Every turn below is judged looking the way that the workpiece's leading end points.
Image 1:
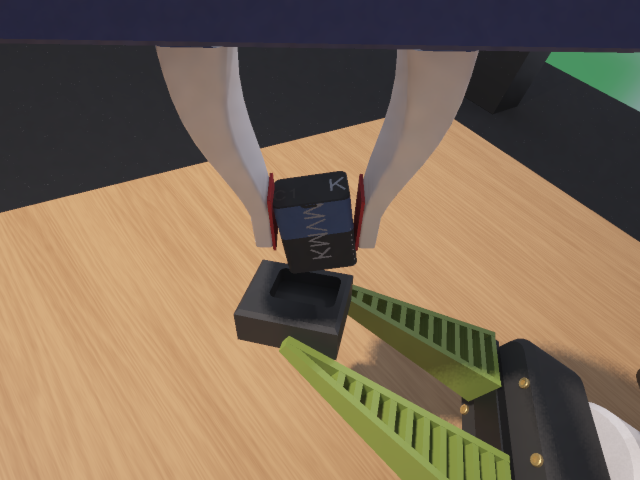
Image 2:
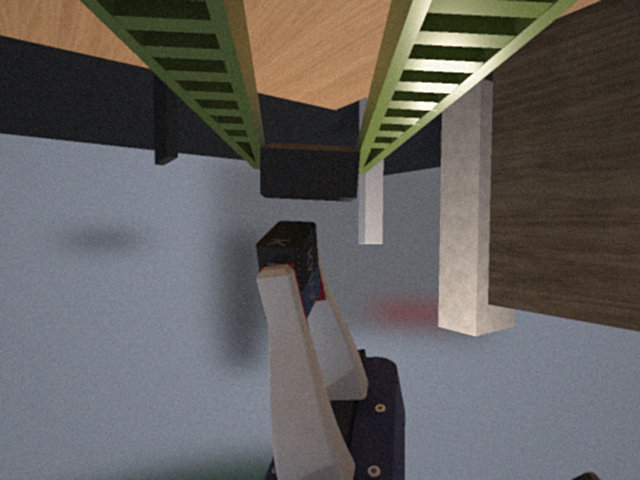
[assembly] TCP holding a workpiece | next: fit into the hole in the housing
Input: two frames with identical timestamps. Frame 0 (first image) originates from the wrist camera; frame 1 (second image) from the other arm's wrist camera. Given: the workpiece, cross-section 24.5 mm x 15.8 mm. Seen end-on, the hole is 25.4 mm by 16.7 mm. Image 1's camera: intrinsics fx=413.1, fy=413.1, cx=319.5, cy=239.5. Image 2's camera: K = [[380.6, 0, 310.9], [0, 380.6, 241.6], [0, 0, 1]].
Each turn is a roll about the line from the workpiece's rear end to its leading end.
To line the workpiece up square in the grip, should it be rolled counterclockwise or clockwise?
clockwise
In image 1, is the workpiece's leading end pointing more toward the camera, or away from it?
away
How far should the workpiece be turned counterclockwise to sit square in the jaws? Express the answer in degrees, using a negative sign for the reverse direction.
-2.9
